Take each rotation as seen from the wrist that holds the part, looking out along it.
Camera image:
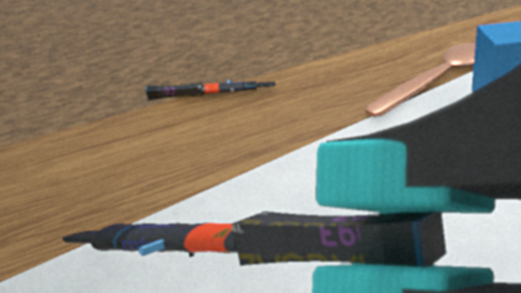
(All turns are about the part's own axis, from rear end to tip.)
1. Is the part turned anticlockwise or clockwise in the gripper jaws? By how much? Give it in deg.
anticlockwise, 17.7°
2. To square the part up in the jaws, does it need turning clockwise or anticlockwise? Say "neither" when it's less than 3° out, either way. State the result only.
clockwise
